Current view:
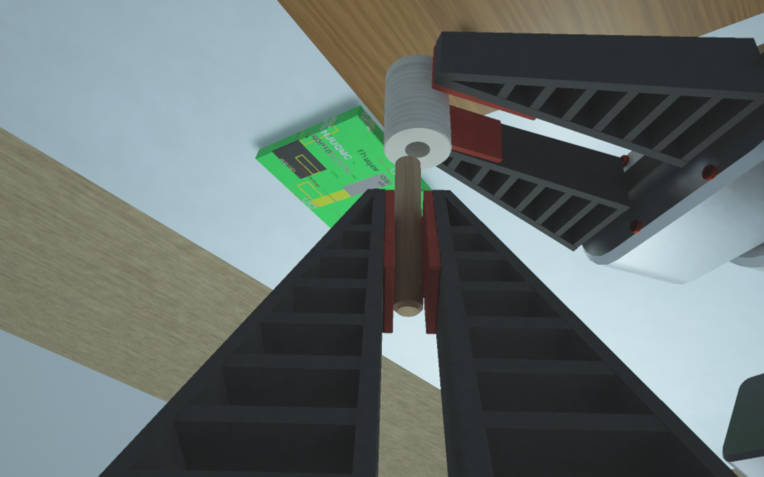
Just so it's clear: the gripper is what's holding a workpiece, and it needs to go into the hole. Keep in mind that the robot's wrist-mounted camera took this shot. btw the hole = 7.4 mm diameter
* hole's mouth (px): [417, 149]
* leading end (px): [407, 161]
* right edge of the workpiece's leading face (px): [416, 161]
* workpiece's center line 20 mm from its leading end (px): [407, 217]
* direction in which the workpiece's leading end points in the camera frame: [0.03, -0.81, 0.59]
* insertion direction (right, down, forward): [0.02, -0.86, 0.51]
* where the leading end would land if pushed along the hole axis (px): [407, 141]
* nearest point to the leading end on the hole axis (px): [417, 169]
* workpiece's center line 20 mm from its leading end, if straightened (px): [407, 221]
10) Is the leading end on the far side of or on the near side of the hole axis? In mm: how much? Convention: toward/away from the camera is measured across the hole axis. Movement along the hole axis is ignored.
near side, 4 mm
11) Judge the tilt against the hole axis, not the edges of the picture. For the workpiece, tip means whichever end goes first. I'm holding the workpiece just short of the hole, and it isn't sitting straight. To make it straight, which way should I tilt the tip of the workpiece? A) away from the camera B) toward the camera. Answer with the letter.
B
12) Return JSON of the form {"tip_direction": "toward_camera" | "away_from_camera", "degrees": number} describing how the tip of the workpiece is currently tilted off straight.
{"tip_direction": "away_from_camera", "degrees": 5.1}
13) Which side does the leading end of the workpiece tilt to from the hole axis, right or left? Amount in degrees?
left, 0.1°
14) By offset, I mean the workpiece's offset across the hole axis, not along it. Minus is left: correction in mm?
3 mm
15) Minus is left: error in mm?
-3 mm
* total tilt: 5.1°
